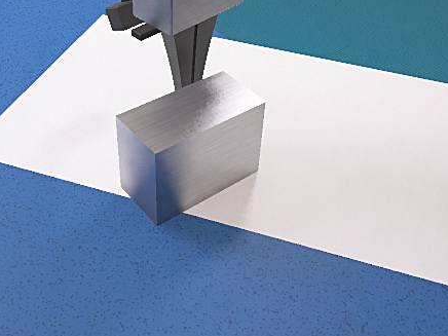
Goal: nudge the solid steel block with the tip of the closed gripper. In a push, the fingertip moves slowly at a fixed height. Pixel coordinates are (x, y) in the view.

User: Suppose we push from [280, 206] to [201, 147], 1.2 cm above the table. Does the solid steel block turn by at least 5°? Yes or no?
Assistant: Yes

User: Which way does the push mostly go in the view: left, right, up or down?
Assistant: left
